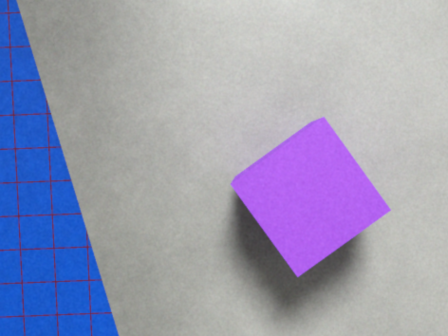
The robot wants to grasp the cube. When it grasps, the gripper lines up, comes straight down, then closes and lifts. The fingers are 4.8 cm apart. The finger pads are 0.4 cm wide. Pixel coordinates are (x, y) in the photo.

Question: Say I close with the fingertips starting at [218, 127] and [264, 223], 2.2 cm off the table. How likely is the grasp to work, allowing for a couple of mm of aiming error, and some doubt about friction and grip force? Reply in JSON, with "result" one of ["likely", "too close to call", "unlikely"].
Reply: {"result": "unlikely"}
